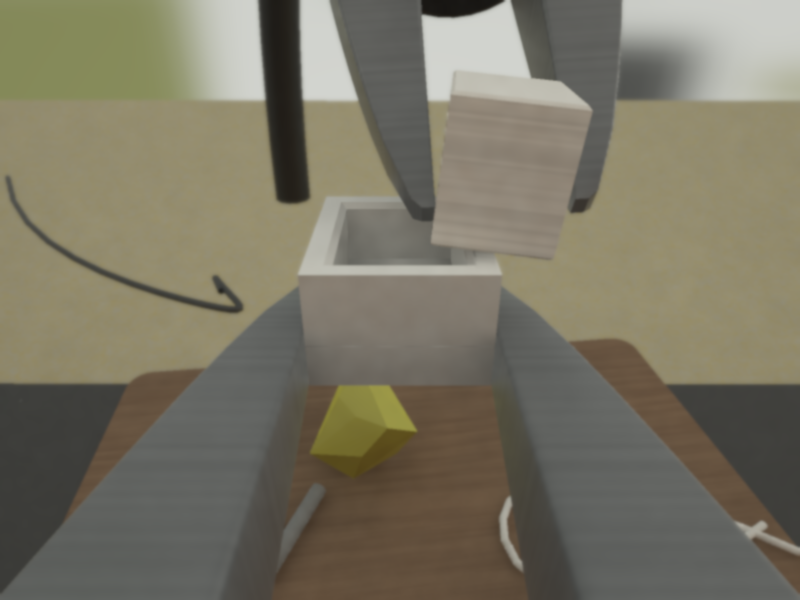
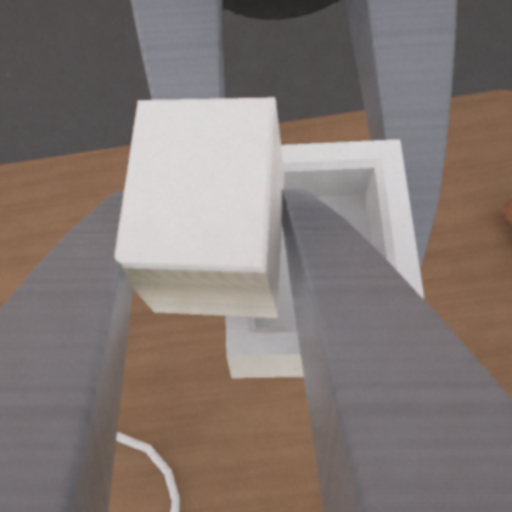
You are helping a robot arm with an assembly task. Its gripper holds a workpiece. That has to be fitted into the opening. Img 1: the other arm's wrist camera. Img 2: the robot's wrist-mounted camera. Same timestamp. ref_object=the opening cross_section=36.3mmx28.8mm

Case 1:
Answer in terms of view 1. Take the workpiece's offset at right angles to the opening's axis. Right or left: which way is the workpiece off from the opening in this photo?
It's off to the right.
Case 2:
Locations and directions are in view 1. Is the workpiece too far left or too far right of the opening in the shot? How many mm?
Right, 21 mm
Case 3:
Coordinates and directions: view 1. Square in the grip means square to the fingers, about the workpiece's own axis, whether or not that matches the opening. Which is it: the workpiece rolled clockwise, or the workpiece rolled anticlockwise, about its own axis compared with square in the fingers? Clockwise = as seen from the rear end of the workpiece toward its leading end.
clockwise
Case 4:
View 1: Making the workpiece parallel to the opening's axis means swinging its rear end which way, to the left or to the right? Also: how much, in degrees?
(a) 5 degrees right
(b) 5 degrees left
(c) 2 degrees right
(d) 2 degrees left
b
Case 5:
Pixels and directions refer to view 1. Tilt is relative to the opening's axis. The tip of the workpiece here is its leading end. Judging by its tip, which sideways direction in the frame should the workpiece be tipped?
Right
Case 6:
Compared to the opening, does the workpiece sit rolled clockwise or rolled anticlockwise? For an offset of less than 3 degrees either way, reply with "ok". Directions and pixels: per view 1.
clockwise
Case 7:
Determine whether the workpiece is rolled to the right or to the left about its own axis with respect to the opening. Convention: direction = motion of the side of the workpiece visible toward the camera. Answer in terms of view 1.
left
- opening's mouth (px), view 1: [400, 229]
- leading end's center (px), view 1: [487, 224]
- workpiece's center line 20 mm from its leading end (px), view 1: [503, 139]
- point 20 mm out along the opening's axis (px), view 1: [400, 144]
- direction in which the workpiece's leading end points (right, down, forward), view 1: [-0.09, 0.86, 0.50]
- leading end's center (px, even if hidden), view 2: [221, 241]
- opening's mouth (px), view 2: [318, 241]
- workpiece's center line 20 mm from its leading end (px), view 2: [206, 203]
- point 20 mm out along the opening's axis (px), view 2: [327, 204]
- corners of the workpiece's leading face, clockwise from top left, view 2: [174, 175], [281, 175], [274, 315], [158, 310]
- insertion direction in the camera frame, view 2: [0.09, 0.40, 0.91]
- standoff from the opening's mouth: 1 mm
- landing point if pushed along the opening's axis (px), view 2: [221, 243]
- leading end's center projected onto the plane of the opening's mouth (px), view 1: [487, 230]
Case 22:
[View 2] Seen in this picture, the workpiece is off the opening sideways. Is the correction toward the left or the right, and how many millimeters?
Toward the right, 21 mm
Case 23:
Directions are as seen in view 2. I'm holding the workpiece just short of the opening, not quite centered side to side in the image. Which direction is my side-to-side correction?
Rightward.
